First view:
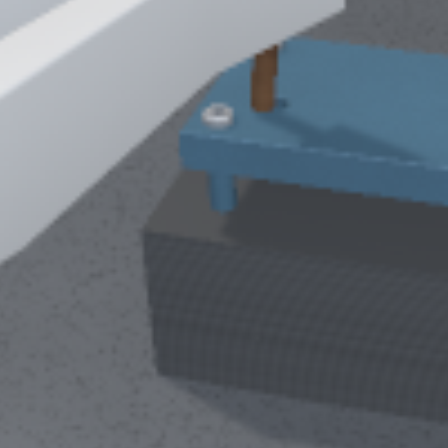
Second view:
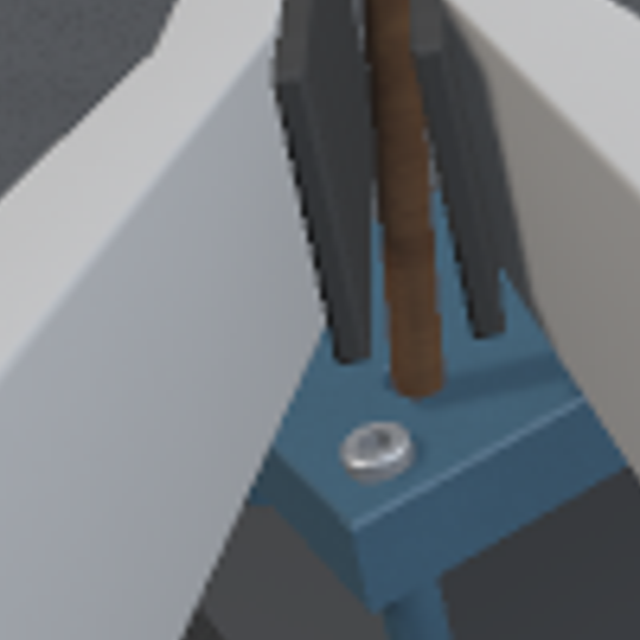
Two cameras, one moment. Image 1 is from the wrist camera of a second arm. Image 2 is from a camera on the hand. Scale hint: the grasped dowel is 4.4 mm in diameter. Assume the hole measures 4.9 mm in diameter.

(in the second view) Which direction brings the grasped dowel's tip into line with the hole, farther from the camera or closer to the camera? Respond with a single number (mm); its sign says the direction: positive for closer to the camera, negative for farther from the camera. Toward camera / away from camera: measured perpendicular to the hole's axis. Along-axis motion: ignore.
-4
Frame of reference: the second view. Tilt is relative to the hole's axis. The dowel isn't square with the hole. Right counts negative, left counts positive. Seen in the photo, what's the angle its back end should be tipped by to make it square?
7°
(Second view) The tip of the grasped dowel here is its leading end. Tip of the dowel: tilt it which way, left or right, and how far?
7° to the right
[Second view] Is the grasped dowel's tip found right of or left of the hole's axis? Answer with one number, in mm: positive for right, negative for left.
1
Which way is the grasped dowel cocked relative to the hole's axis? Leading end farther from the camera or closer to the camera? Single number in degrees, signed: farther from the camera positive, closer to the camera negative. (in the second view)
2
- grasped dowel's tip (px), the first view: (262, 105)
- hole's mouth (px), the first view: (274, 102)
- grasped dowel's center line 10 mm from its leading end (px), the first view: (265, 58)
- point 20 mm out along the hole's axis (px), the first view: (271, 2)
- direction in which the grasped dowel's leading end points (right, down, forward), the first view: [-0.13, 0.80, 0.58]
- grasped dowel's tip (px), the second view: (418, 382)
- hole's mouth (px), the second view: (410, 373)
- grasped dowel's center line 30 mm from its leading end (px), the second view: (392, 42)
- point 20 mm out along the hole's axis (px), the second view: (362, 156)
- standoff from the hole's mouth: 1 mm
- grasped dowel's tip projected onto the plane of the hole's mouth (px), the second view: (421, 396)
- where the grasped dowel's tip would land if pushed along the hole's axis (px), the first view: (263, 111)
